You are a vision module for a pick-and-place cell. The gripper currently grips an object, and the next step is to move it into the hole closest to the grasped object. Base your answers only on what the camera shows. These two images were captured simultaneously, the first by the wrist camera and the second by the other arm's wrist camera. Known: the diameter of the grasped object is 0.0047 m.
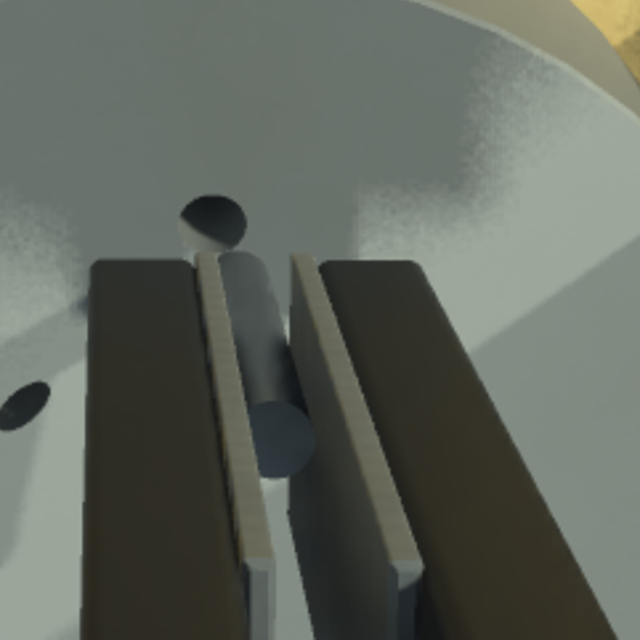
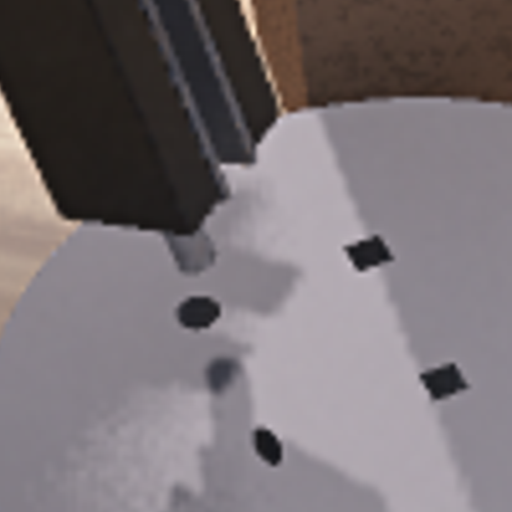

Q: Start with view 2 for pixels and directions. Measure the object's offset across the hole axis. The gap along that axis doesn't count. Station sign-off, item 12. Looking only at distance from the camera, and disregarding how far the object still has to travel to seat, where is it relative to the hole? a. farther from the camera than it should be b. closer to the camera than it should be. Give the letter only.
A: a
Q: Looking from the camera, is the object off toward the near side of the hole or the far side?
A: Far side
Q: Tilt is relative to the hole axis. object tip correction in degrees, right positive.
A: -11
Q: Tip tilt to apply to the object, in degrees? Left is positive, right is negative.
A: +11°
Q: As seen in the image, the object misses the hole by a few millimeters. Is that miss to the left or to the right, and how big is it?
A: To the right, 1 mm
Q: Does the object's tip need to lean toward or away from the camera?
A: It needs to lean away from the camera.
